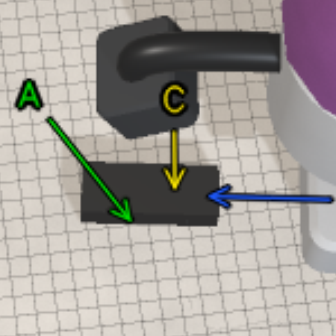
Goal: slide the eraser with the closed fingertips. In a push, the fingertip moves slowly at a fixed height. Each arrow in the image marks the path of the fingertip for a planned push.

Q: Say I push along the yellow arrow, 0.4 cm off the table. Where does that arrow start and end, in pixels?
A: From (174, 131) to (174, 187)

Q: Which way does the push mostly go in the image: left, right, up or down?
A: down

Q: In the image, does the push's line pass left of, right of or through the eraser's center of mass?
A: Right of it

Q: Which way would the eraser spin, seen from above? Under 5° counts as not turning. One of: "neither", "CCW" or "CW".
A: CW
